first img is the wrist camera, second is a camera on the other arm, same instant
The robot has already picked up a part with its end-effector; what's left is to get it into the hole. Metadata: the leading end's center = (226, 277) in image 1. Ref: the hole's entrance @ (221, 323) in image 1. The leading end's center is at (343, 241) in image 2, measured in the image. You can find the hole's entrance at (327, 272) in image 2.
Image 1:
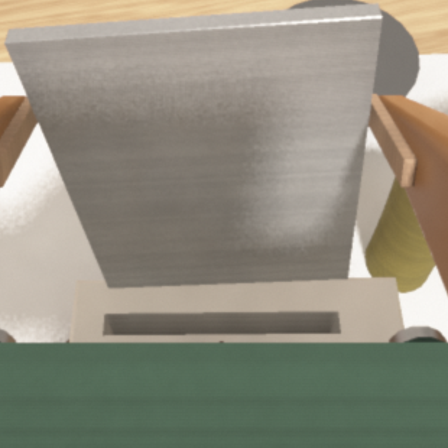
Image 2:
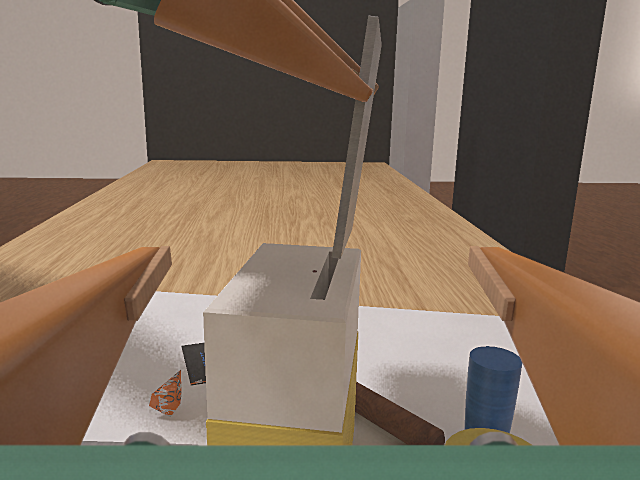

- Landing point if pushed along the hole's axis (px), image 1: (226, 298)
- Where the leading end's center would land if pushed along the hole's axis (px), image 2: (342, 274)
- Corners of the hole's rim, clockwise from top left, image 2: (329, 251), (340, 252), (325, 299), (309, 298)

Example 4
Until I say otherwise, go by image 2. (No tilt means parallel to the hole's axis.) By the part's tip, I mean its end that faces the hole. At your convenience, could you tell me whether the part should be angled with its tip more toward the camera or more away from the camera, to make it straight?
Away

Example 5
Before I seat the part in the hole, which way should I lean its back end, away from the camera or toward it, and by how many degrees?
Toward the camera, by 3 degrees.
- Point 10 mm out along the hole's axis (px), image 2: (327, 251)
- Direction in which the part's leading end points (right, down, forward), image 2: [-0.14, 0.97, 0.22]
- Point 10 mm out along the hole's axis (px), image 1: (221, 310)
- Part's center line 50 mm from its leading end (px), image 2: (361, 126)
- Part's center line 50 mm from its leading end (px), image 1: (209, 160)
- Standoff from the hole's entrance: 15 mm

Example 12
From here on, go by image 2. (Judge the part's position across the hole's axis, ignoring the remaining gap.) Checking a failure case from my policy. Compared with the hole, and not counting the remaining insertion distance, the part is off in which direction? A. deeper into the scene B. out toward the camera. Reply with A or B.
B

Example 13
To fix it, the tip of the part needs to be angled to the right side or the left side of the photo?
It needs to be angled to the right side.
